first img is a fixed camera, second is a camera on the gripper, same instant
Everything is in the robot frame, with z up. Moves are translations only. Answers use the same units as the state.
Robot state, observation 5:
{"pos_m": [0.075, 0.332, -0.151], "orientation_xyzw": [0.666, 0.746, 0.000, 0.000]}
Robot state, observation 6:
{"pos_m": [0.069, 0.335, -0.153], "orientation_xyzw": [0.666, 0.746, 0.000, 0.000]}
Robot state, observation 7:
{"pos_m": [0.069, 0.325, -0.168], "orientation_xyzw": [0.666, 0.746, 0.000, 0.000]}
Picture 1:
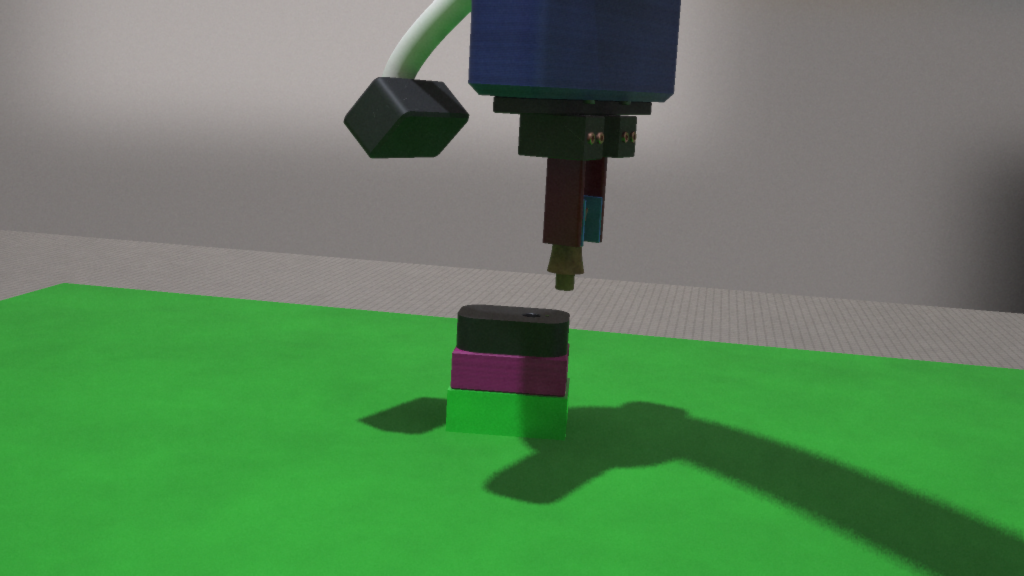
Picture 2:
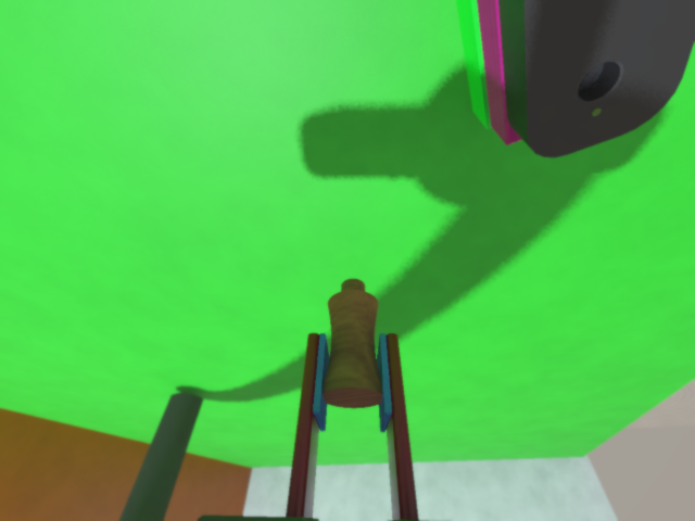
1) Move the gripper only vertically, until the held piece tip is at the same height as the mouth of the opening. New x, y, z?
[0.069, 0.325, -0.196]
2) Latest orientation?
[0.666, 0.746, 0.000, 0.000]
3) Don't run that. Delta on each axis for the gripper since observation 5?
[-0.006, -0.007, -0.017]
